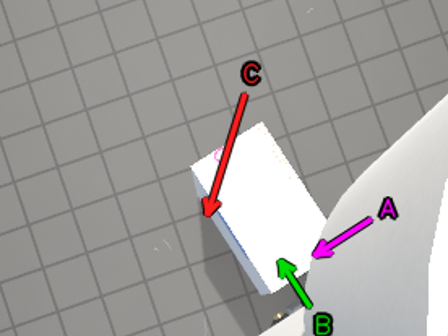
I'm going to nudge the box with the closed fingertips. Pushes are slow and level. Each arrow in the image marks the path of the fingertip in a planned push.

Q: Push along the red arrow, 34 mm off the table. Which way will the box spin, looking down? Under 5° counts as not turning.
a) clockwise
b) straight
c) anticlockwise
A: c

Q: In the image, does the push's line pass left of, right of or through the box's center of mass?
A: Left of it

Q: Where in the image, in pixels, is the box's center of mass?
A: (261, 218)

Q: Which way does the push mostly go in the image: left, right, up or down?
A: down

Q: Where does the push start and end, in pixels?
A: From (244, 95) to (207, 213)
